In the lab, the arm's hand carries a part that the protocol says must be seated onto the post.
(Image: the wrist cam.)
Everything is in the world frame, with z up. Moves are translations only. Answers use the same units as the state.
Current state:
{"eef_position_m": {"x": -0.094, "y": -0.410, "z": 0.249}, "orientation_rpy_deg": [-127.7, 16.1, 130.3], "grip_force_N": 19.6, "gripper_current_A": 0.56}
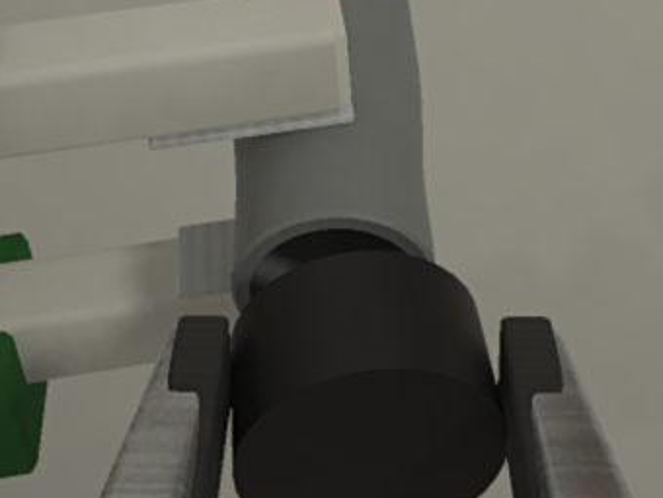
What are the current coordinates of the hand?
{"x": -0.094, "y": -0.410, "z": 0.249}
